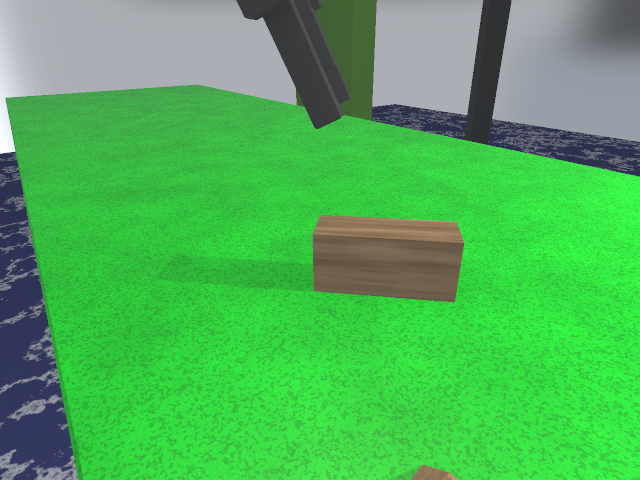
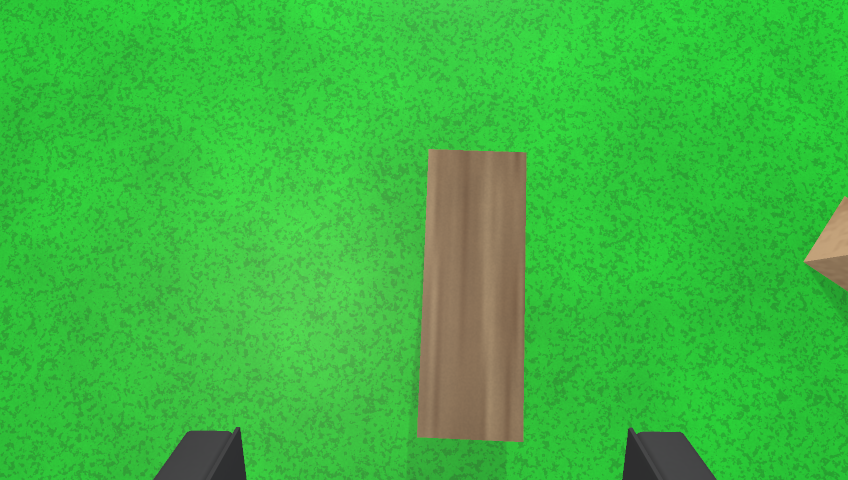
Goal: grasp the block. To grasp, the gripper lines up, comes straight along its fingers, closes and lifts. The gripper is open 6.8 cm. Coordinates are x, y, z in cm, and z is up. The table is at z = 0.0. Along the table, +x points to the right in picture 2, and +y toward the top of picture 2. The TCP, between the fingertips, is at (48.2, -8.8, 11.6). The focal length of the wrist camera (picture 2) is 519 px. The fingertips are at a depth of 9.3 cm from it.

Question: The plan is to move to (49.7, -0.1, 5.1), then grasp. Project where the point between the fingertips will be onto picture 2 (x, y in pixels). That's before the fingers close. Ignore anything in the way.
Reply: (477, 132)

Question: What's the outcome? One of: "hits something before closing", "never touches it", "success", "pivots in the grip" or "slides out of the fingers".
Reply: never touches it
